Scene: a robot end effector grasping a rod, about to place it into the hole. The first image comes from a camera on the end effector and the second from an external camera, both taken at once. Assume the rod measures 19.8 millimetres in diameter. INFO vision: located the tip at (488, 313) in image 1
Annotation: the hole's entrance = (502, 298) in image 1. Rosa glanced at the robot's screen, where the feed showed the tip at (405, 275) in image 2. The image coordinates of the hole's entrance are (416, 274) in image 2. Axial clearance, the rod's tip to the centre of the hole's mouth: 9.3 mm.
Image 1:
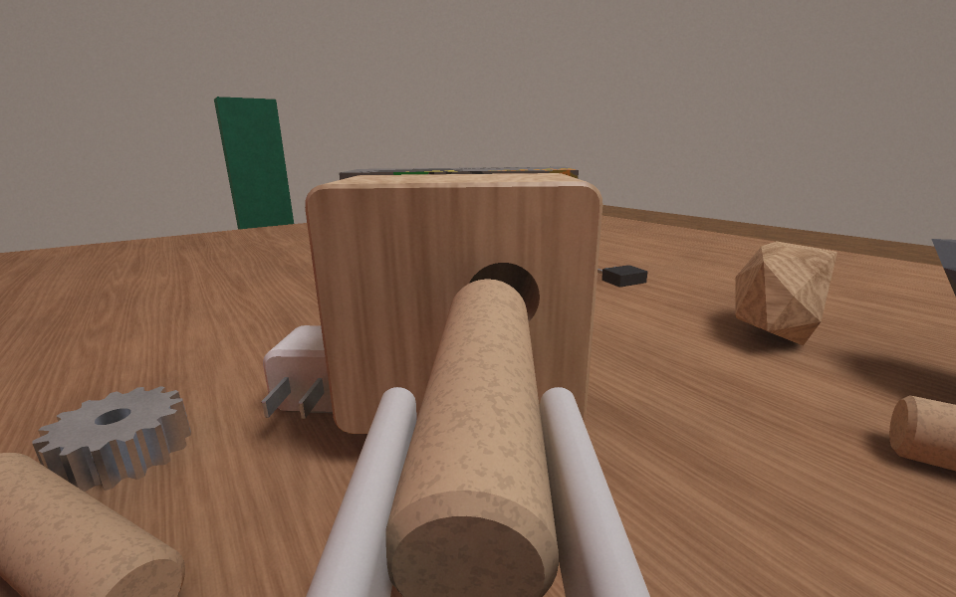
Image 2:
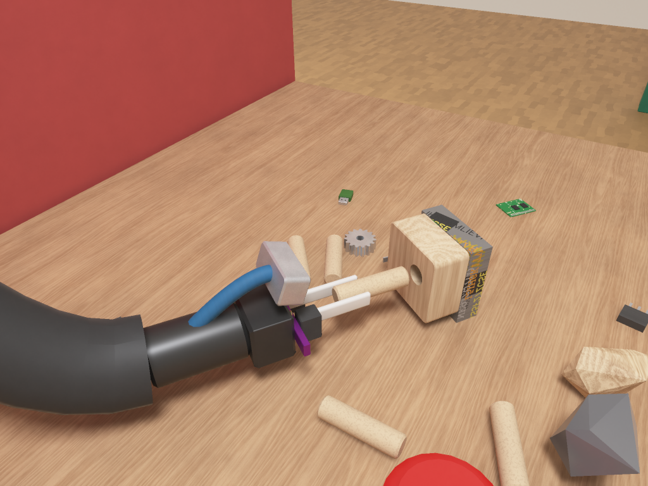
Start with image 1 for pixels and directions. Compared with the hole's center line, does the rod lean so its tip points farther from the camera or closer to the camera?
closer
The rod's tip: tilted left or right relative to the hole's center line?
right
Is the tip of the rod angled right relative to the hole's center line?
yes
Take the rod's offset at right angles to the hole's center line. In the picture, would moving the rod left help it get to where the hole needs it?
No
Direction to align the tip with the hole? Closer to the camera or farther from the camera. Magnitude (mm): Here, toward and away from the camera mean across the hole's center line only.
0 mm
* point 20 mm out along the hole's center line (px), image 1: (506, 326)
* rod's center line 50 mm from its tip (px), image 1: (478, 438)
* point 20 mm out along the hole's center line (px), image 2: (398, 280)
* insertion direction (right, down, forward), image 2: [0.91, -0.26, 0.34]
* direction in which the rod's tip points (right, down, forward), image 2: [0.93, -0.25, 0.28]
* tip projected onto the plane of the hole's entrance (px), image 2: (413, 273)
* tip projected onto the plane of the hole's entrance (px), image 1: (487, 301)
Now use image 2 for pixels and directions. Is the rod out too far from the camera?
Yes
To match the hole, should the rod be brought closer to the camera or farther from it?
Closer
